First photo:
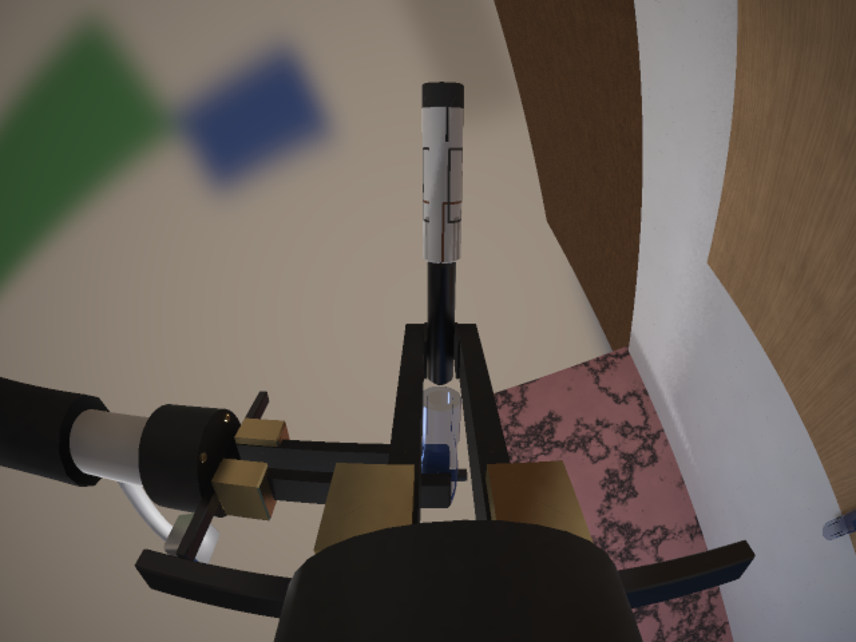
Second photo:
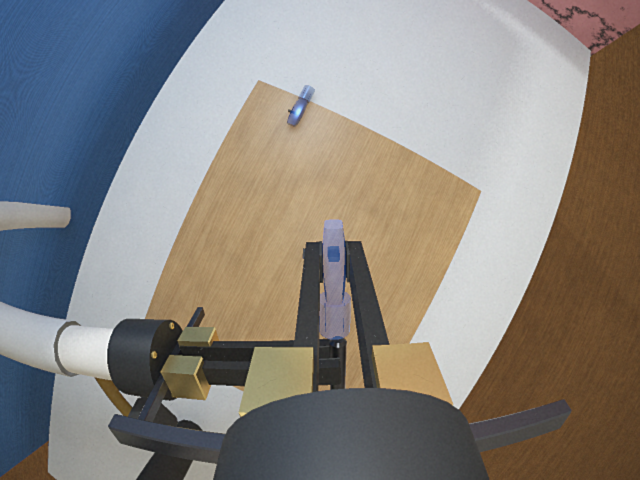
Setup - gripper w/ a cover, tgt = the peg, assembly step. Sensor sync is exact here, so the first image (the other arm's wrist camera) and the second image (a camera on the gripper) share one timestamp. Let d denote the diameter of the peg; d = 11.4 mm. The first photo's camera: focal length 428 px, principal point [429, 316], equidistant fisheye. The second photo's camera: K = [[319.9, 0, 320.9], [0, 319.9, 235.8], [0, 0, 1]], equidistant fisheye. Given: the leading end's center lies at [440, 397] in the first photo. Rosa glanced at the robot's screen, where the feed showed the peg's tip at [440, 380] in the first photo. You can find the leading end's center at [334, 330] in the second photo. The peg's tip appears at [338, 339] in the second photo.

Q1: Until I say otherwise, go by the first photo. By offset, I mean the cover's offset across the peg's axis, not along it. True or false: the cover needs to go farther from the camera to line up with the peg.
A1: True
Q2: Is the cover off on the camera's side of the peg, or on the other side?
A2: the camera's side
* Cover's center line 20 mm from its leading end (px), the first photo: [439, 431]
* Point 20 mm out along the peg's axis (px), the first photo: [439, 415]
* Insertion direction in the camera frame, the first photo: [0.00, -0.91, -0.42]
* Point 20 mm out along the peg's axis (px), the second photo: [338, 314]
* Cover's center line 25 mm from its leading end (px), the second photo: [334, 297]
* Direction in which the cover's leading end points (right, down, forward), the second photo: [0.03, 0.93, 0.37]
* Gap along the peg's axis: 7.9 mm
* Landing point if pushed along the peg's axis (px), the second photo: [334, 339]
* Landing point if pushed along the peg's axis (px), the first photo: [440, 383]
